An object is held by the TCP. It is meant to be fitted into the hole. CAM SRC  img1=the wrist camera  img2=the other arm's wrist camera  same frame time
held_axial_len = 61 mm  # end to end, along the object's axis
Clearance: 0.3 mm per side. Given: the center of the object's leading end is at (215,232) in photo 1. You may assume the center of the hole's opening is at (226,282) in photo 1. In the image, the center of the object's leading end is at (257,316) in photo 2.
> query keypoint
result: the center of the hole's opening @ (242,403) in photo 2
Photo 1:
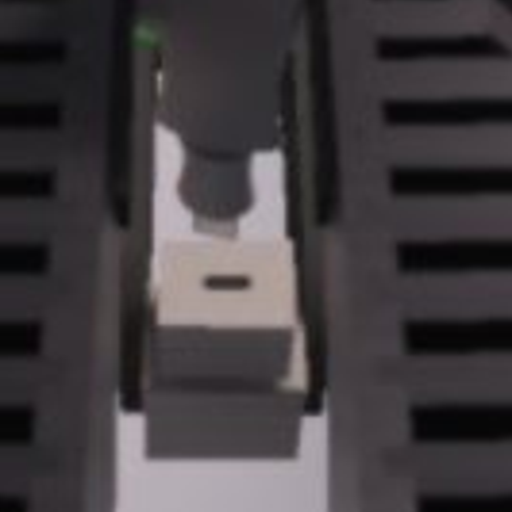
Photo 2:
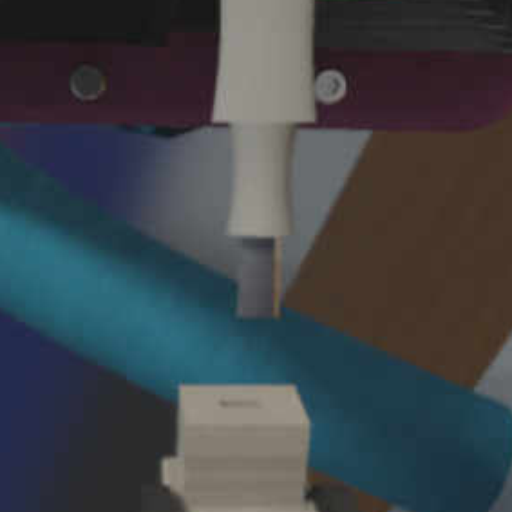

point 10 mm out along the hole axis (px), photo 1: (229,219)
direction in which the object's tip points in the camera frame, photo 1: [0.08, 0.48, 0.87]
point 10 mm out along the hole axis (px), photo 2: (247,311)
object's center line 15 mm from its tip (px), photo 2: (262,163)
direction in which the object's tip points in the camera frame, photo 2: [0.00, 0.98, 0.20]
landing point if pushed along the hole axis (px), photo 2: (252,400)
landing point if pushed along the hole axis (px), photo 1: (213,289)
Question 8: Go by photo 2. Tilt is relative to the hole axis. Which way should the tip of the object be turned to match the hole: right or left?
Left
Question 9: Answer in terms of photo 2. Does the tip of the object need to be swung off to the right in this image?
No.
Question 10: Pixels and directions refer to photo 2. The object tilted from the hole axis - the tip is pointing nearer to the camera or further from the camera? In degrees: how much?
10° nearer
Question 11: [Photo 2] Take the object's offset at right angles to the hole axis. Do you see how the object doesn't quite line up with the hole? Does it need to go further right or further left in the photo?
It needs to go further left.
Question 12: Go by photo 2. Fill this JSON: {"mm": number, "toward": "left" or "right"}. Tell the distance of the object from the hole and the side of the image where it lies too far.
{"mm": 1, "toward": "right"}
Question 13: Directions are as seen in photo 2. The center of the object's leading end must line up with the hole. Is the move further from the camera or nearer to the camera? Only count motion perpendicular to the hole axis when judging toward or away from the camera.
nearer
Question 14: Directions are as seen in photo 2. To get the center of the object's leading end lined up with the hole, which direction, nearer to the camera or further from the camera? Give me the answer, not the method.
nearer
